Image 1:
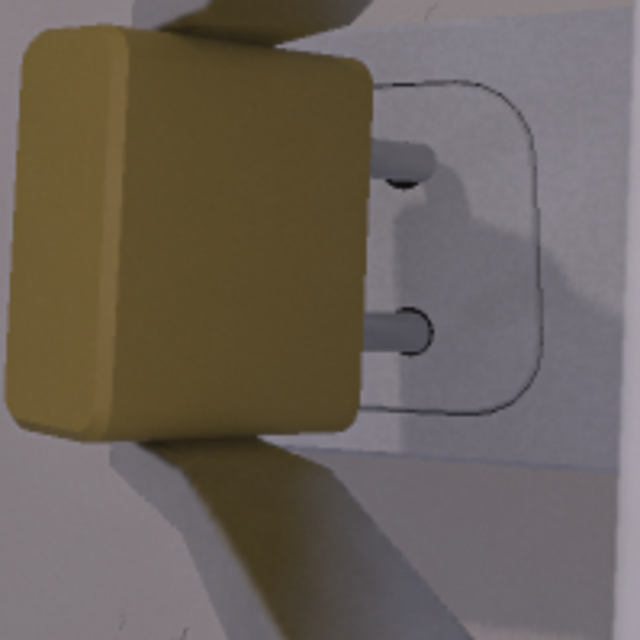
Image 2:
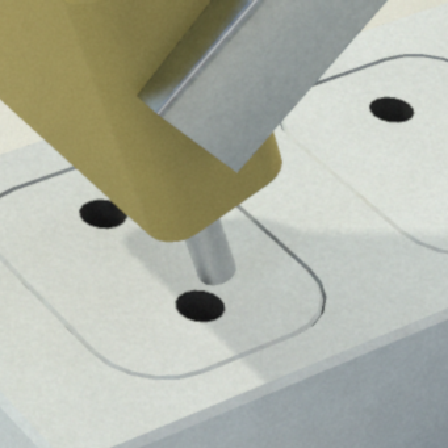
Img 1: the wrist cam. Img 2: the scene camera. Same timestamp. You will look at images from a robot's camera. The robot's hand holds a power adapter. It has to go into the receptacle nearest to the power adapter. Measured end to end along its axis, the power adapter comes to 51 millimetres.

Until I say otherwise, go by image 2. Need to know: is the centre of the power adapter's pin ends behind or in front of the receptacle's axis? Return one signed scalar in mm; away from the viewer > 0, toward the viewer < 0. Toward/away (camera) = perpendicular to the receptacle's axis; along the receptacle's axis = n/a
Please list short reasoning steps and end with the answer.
Image 2: leading end at (171, 231), receptacle at (150, 259)
Image 1: leading end at (420, 247), receptacle at (406, 248)
Let g be the gap along the axis, d the offset away from image 2's camera, and s the offset to the right in image 2
s ≈ 1.9 mm
In image 2 it looks 3.3 mm out along the axis: 0.79 g + 0.62 d = 3.3
In image 1 it looks -1.6 mm out along the axis: 0.36 g - 0.72 d - 0.59 s = -1.6
Solving: g = 2.6 mm, d = 2.0 mm
=> 2.0
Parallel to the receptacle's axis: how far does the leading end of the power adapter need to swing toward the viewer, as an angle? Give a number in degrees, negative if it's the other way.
10
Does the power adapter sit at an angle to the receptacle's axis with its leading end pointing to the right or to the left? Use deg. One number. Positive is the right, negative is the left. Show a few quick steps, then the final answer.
Leading end at (171, 231)
30 mm back along its center line: (99, 35)
If it were straight, that would be at (200, 4)
The difference has a component of 96.1 px to the left
At about 9.6 px/mm, that's 96.1 / 9.6 = 10.0 mm
Its rear end leans asin(10.0 / 30) = 19° that way, so its leading end points to the right
=> 19
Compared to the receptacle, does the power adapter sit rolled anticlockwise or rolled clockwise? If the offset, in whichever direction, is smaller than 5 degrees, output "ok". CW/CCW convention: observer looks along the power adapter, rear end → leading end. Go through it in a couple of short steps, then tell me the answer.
Across its leading end, its midline runs from (156, 241) to (185, 221)
Matched to the receptacle, that would run from (156, 242) to (185, 221)
So it's rolled about 2° clockwise
=> ok
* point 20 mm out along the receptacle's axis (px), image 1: (337, 261)
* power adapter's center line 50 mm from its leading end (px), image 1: (64, 230)
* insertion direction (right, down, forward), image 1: [0.55, -0.01, 0.84]
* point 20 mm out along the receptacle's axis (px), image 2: (168, 113)
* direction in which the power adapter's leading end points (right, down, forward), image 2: [0.29, 0.61, 0.74]
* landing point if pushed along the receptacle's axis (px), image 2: (168, 250)
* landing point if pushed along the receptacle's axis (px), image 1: (429, 245)
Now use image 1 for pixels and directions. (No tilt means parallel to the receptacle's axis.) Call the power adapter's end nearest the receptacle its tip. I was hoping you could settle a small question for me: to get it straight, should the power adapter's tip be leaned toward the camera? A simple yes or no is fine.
No
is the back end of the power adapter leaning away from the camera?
yes
